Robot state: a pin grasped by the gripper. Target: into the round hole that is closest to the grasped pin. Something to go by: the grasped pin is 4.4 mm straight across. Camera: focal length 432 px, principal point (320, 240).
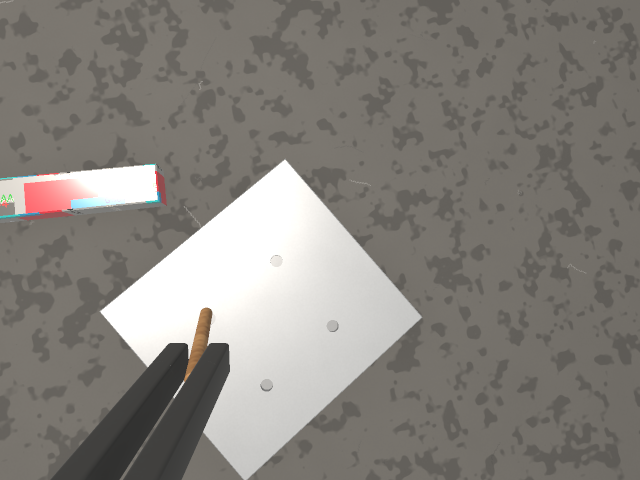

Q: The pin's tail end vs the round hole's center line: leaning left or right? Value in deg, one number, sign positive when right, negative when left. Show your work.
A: Tip at (206, 312)
30 mm back along its center line: (199, 347)
If it were straight, that would be at (189, 320)
The difference has a component of 10.4 px right
At about 3.37 px/mm, that's 10.4 / 3.37 = 3.1 mm
Its tail end leans asin(3.1 / 30) = 6° that way, so its tip points left
Answer: +6
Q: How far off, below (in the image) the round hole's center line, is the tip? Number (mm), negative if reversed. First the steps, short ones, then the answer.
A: Tip at (206, 312), round hole at (209, 318)
Gap along the axis ≈ 5.4 mm
Pushed straight in, it lands at (208, 311)
Its miss has a component of 6.8 px up in the image
Scale that way ≈ 2.64 px/mm
Offset = 6.8 / 2.64 = 2.6 mm
Answer: -2.6
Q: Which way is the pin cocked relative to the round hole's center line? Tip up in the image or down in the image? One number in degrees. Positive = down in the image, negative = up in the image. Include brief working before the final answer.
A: Tip at (206, 312)
30 mm back along its center line: (199, 347)
If it were straight, that would be at (189, 320)
The difference has a component of 27.1 px down in the image
At about 3.35 px/mm, that's 27.1 / 3.35 = 8.1 mm
Its tail end leans asin(8.1 / 30) = 16° that way, so its tip points up in the image
Answer: -16
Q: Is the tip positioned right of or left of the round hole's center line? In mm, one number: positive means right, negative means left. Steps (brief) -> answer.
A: Tip at (206, 312), round hole at (209, 318)
Gap along the axis ≈ 5.4 mm
Pushed straight in, it lands at (208, 311)
Its miss has a component of 0.6 px left
Scale that way ≈ 2.66 px/mm
Offset = 0.6 / 2.66 = 0.2 mm
Answer: -0.2
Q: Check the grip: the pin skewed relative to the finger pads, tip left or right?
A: Left
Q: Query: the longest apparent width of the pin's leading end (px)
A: 10 px
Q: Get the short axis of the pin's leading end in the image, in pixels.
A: 9 px
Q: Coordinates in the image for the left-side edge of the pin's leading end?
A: (201, 313)
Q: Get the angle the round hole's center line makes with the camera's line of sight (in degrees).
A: 11 degrees
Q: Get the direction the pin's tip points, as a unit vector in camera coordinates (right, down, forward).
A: [-0.18, -0.19, 0.96]
